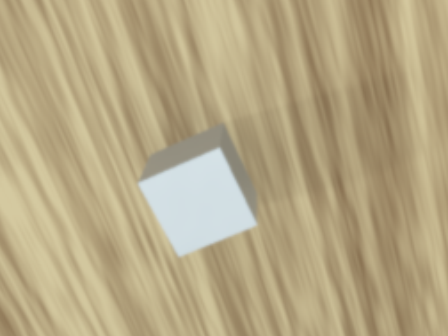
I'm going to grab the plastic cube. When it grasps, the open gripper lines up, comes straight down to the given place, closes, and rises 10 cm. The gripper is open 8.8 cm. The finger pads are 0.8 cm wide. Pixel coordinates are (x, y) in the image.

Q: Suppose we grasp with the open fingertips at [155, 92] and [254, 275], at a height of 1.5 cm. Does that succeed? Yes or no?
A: Yes
